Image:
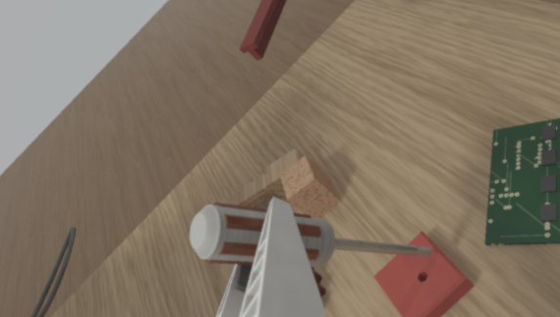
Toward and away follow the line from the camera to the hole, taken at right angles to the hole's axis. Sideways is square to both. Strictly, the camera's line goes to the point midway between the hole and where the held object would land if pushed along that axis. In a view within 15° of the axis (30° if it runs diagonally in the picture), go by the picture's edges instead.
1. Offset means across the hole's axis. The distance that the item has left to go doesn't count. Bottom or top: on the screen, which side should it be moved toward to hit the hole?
bottom

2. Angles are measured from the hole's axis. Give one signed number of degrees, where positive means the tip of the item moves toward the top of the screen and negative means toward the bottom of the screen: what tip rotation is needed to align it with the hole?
-24

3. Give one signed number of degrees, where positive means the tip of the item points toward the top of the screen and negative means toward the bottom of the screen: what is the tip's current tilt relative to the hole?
24
